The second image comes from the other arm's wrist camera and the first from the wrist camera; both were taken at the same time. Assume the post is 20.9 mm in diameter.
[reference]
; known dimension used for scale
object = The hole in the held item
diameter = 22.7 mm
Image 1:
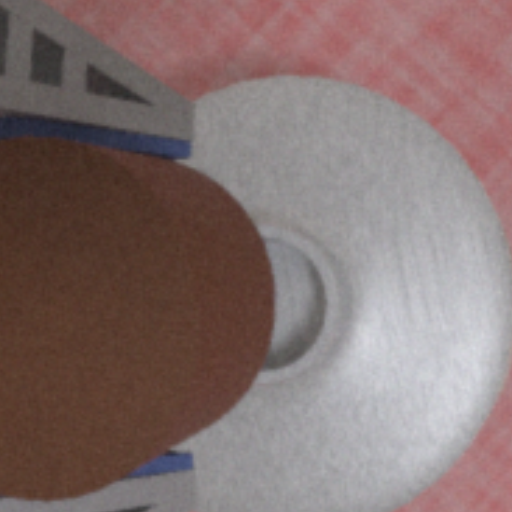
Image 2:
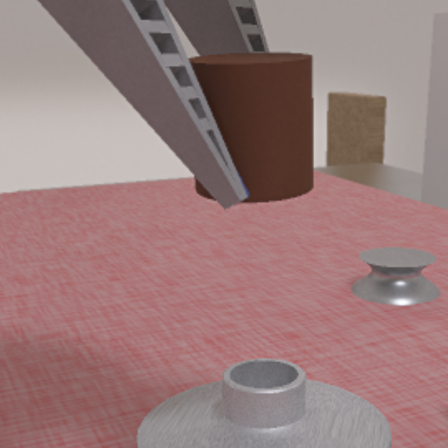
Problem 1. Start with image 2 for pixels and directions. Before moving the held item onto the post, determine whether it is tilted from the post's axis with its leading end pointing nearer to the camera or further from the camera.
Further
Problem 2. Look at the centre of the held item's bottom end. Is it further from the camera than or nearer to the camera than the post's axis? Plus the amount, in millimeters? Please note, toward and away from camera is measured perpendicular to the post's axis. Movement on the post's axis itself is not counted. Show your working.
Image 2: leading end at (254, 188), post at (264, 373)
Image 1: leading end at (141, 301), post at (262, 304)
Let g be the gap along the axis, d the offset away from image 2's camera, and s the offset to the right in image 2
s ≈ -1.6 mm
In image 2 it looks 42.0 mm out along the axis: 0.92 g + 0.4 d = 42.0
In image 1 it looks 0.4 mm across the axis (down is positive): -0.88 d - 0.47 s = 0.4
Solving: g = 45.5 mm, d = 0.4 mm
Answer: Further, 0.4 mm
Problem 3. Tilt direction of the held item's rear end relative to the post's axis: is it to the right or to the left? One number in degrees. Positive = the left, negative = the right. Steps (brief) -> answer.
Leading end at (254, 188)
20 mm back along its center line: (250, 95)
If it were straight, that would be at (253, 94)
The difference has a component of 2.5 px to the left
At about 4.66 px/mm, that's 2.5 / 4.66 = 0.5 mm
Its rear end leans asin(0.5 / 20) = 1° that way, so its leading end points to the right
Answer: 1
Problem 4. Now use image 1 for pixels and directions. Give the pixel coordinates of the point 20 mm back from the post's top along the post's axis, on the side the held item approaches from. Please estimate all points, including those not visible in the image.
(224, 301)
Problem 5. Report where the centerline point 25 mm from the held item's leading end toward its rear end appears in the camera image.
(43, 318)
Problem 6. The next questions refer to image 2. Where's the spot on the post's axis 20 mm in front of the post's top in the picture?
(263, 297)
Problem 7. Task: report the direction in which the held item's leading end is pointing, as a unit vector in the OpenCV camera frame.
[0.03, 0.90, 0.44]
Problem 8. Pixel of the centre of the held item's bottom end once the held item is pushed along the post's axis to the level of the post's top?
(257, 373)
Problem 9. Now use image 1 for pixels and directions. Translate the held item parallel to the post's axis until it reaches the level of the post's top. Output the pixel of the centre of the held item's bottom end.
(249, 306)
